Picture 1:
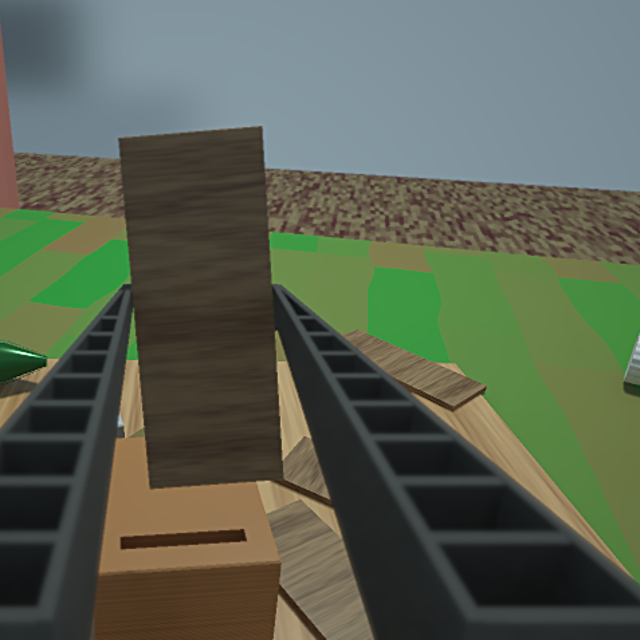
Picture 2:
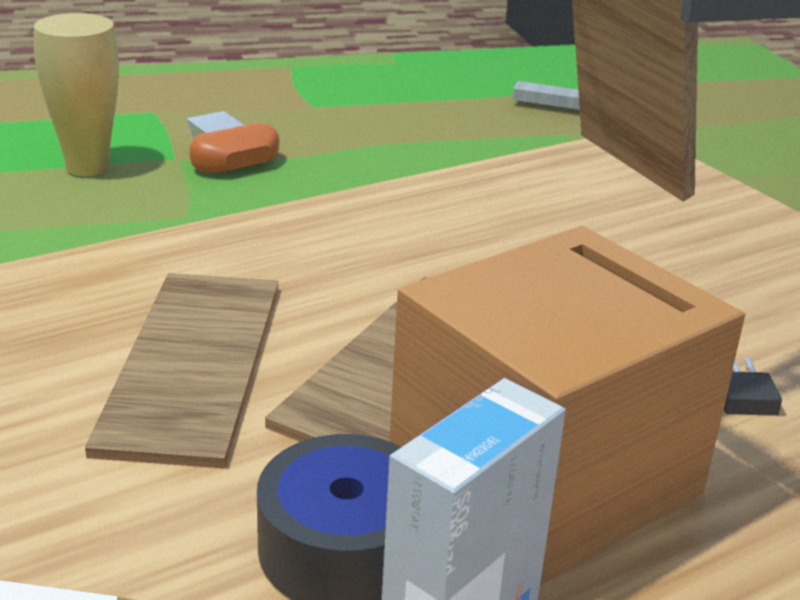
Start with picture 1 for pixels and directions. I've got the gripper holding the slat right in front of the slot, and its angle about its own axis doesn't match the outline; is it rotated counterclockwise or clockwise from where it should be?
It's rotated 5° clockwise from where it should be.
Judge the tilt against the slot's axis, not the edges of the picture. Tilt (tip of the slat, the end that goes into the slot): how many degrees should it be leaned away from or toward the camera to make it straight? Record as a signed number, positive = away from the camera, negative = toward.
17°
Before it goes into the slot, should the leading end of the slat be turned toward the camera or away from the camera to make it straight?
away
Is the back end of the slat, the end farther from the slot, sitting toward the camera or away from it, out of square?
Away from it
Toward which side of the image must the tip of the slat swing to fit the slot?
Left
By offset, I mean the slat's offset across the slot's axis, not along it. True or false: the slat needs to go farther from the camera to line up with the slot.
True
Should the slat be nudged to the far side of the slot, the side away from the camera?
Yes
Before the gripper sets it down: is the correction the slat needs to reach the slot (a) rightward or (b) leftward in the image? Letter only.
b
